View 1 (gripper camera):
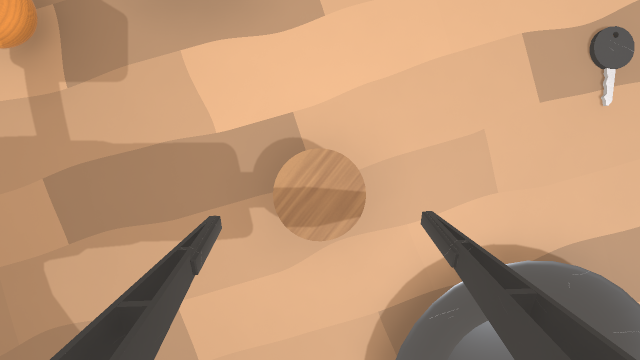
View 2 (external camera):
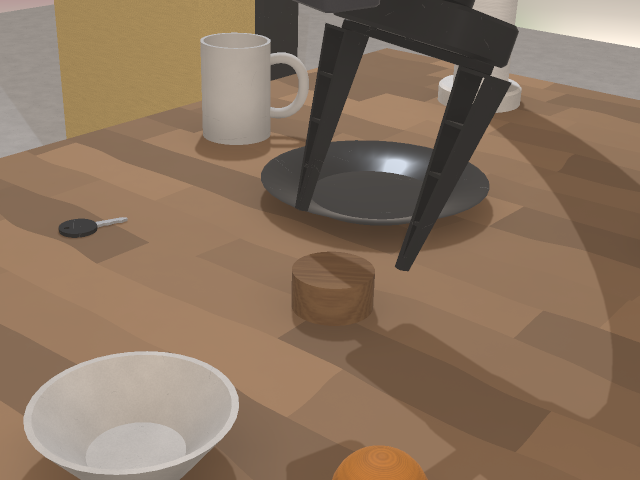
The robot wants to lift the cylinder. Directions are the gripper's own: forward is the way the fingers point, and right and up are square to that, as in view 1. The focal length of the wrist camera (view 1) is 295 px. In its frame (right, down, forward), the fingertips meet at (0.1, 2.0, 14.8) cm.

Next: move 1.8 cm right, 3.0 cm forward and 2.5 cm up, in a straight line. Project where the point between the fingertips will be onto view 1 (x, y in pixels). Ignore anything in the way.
(350, 153)

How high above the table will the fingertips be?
2.6 cm

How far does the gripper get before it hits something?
All the way
